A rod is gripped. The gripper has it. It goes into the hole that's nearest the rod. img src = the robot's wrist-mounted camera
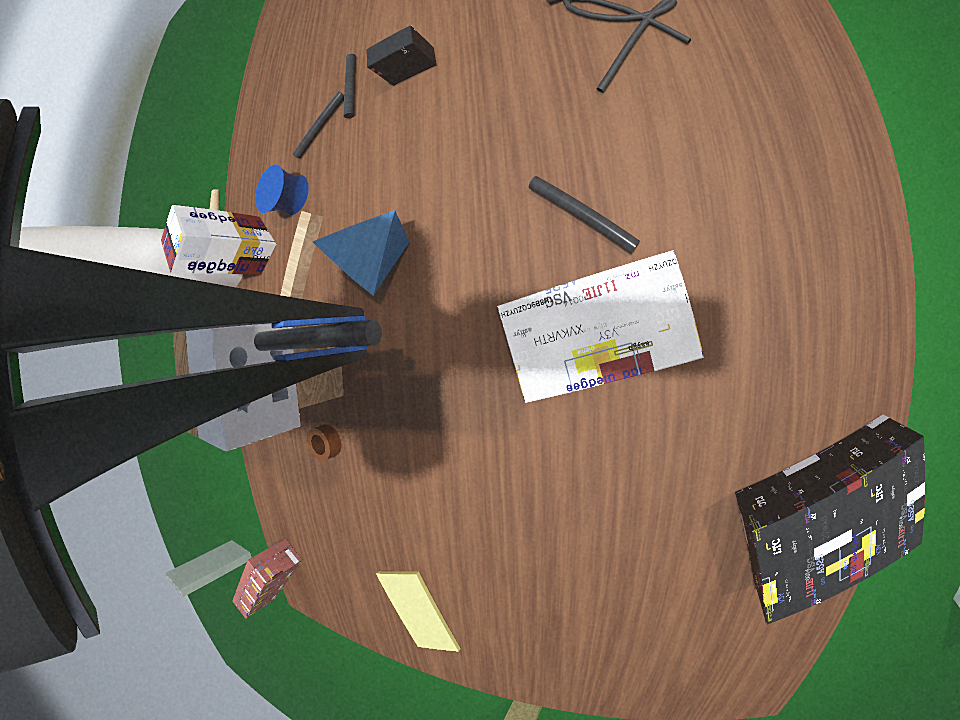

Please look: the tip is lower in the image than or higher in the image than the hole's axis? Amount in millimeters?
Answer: higher, 8 mm
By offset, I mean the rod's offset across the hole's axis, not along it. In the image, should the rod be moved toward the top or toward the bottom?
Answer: Bottom
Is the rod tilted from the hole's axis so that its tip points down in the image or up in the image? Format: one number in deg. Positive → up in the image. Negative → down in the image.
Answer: -3
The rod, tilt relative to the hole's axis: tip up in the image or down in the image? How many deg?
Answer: down, 3 degrees
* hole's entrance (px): [238, 357]
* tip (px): [261, 341]
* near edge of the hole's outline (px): [229, 357]
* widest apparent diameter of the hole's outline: 22 px
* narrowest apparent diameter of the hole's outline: 18 px
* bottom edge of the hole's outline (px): [238, 368]
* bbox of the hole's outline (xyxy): [229, 346, 247, 368]
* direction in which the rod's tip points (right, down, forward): [-0.92, 0.01, 0.40]
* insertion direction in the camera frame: [-0.92, -0.04, 0.40]
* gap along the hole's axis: 22 mm
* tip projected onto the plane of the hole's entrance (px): [239, 341]
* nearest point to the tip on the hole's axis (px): [260, 359]
